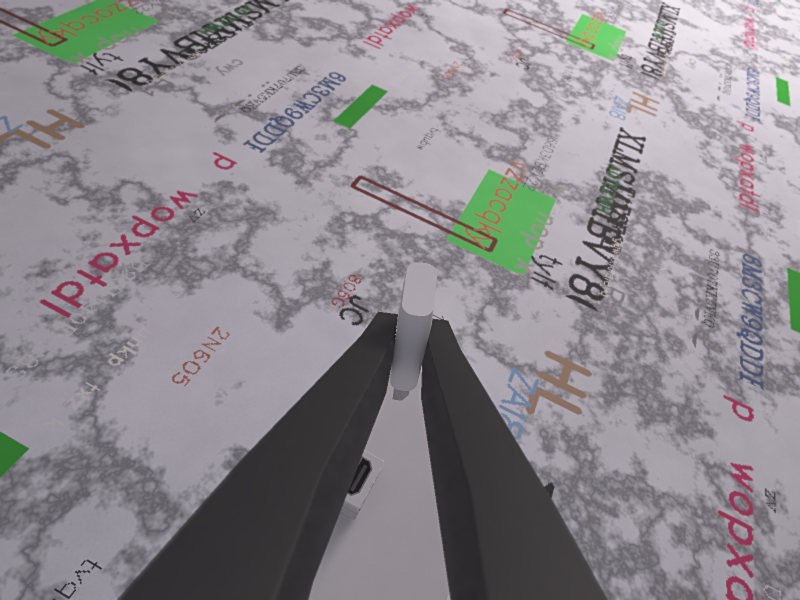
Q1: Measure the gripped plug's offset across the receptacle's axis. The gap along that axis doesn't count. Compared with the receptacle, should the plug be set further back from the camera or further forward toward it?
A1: Further forward
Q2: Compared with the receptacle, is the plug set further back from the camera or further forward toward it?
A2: Further back
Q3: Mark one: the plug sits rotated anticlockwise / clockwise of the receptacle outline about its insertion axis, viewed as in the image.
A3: anticlockwise
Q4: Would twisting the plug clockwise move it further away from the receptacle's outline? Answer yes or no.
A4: No
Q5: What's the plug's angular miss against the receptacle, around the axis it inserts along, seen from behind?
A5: 19.6 degrees counterclockwise
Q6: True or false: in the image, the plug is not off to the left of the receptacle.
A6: True
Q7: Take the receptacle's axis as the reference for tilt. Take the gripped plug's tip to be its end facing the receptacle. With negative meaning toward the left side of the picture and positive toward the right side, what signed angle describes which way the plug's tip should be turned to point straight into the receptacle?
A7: -5.1°
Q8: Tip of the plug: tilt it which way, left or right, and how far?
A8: 5.1° to the left
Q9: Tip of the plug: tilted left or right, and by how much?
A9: Right by 5.1°
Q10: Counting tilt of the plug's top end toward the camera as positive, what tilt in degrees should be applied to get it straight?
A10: -5.6°
